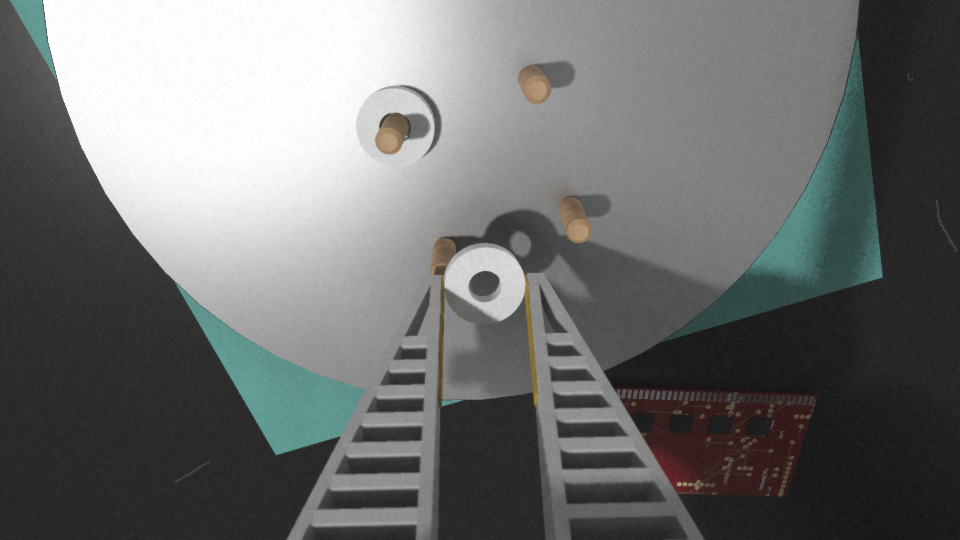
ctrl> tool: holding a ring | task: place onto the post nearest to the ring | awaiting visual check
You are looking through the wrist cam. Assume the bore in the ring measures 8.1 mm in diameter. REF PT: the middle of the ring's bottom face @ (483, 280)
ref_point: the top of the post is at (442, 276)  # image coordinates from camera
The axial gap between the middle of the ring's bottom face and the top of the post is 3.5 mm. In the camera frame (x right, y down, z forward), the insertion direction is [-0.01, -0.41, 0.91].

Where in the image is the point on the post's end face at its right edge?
(450, 276)

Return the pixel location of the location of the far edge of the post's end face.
(442, 284)

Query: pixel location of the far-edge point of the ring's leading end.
(482, 317)

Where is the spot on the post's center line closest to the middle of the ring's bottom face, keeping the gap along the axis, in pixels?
(441, 282)

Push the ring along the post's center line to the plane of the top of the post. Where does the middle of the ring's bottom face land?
(483, 275)

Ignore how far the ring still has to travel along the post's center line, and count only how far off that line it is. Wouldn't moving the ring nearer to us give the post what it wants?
No

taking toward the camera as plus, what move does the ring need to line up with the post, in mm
-0.7 mm

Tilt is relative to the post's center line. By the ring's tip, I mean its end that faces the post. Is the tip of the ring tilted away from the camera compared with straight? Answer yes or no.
yes

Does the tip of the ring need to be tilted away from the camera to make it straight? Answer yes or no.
no

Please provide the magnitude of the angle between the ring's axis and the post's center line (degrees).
7
